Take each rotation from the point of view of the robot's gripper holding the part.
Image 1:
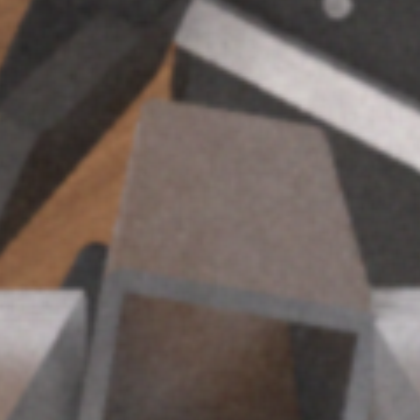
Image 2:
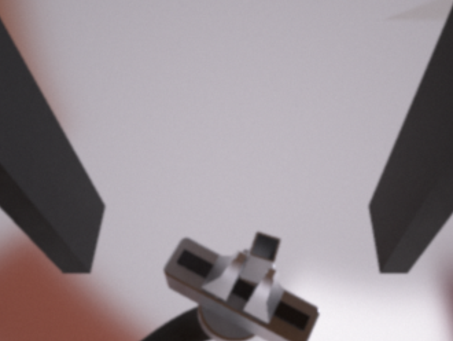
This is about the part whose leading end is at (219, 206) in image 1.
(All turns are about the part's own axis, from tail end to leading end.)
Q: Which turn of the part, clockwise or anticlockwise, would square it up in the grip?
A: anticlockwise
